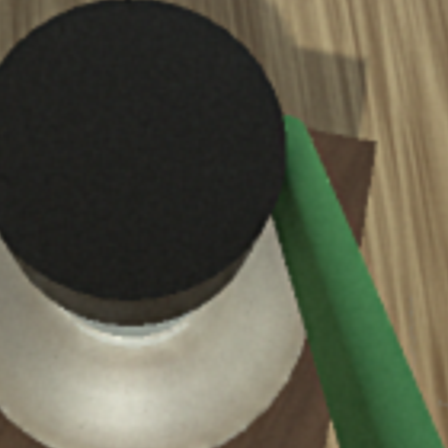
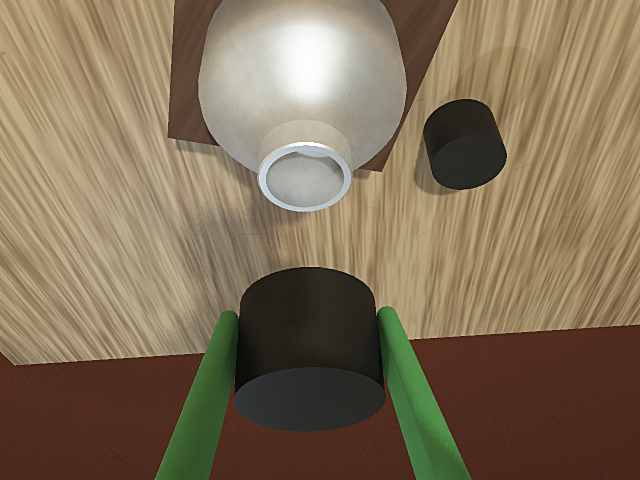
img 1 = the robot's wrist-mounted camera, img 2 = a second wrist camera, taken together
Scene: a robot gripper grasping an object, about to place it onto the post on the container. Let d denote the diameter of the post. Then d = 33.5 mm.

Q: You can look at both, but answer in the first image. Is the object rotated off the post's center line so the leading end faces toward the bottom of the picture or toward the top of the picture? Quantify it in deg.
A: 0.0°
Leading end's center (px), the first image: (130, 195)
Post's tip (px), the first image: (131, 254)
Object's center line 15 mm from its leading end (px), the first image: (130, 171)
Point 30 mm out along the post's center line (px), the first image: (130, 224)
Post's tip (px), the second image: (305, 180)
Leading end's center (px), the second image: (307, 306)
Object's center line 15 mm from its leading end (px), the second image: (308, 353)
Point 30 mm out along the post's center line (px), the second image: (306, 247)
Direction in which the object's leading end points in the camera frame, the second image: [-0.03, -0.77, 0.64]
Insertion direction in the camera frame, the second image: [-0.03, -0.77, 0.64]
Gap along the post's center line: 5.25 cm
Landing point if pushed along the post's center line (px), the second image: (304, 180)
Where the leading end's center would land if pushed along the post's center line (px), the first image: (132, 255)
